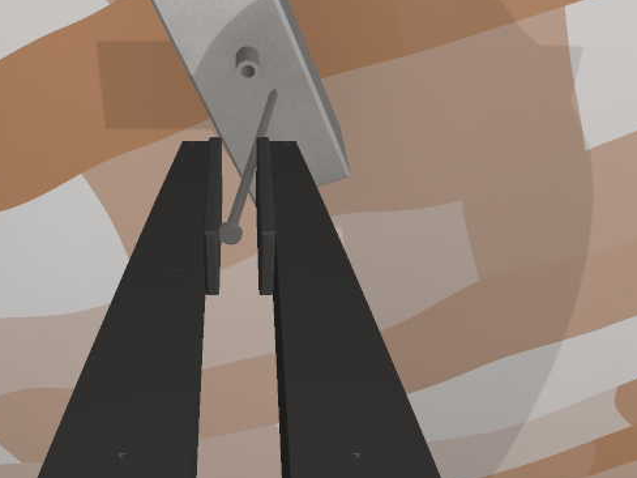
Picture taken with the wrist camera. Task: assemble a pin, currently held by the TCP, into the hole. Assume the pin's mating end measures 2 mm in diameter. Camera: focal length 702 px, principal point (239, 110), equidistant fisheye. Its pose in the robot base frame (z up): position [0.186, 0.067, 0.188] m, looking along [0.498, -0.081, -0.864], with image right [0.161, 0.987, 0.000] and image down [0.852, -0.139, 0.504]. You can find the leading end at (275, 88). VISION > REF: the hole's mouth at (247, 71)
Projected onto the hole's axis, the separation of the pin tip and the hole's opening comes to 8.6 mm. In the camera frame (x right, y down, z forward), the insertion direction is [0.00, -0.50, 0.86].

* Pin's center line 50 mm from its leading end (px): (233, 222)
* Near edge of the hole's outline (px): (247, 65)
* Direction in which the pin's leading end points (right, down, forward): [0.19, -0.49, 0.85]
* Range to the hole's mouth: 17.2 cm
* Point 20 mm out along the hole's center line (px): (248, 113)
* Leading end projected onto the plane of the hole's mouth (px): (273, 72)
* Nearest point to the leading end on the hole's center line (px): (248, 88)

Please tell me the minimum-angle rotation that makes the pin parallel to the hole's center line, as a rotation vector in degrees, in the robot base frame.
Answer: [-11, 2, 0]

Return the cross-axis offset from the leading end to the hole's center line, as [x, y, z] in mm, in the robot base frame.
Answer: [-1.2, -6.3, 0.0]

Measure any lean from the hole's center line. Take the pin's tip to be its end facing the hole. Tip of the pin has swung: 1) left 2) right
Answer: 2

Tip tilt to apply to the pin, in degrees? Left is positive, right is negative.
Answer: +11°

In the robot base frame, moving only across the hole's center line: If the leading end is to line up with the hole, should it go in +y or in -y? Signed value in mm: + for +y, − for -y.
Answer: -6.3

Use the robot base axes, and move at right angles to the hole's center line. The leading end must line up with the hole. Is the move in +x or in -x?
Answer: -x

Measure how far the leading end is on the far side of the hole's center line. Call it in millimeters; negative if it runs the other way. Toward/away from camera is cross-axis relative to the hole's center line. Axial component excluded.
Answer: +0.6

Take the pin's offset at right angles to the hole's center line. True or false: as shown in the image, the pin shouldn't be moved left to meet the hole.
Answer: False

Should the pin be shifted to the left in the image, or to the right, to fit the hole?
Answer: It should be shifted to the left.
